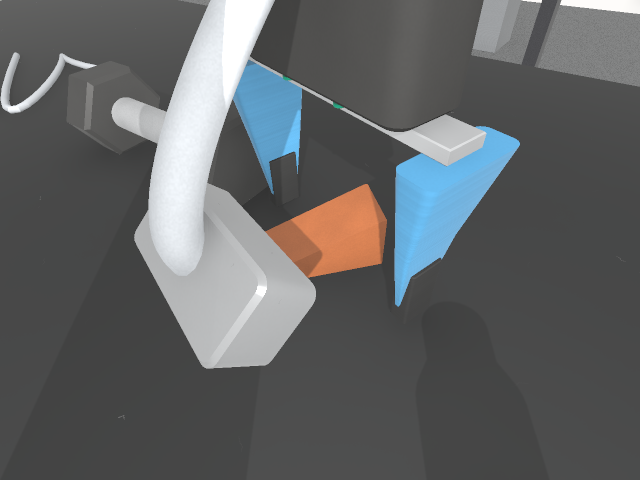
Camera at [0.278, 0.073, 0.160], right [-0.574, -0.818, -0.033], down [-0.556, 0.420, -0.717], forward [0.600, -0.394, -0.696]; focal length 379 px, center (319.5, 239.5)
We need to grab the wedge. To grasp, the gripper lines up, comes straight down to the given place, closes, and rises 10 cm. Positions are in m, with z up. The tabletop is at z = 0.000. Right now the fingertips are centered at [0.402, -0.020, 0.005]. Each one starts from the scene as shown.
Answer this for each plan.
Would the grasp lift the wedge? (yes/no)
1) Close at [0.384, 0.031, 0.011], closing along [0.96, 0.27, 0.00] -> no
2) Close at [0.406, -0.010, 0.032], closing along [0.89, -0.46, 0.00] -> no
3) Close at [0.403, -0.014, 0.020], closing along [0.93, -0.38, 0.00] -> yes
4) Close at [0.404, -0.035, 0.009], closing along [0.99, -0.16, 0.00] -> yes
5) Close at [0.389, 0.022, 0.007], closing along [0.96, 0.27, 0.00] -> no
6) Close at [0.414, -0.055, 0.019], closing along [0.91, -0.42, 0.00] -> no
